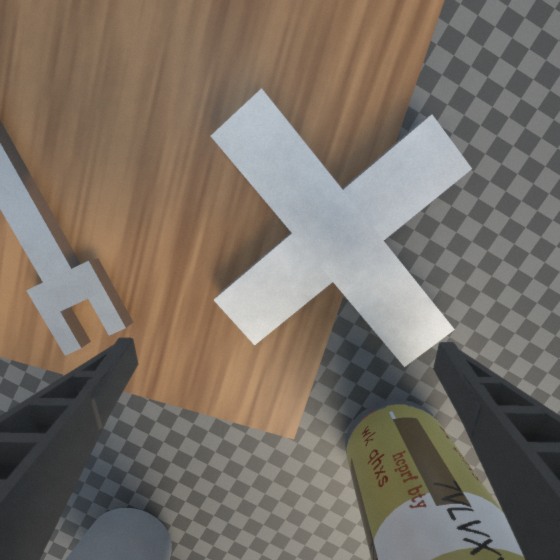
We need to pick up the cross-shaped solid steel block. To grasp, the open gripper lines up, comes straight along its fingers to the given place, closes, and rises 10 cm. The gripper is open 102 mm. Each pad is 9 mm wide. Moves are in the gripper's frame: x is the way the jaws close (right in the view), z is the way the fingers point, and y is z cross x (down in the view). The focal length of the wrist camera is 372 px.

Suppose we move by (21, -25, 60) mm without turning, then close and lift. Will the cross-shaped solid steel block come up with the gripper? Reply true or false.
true
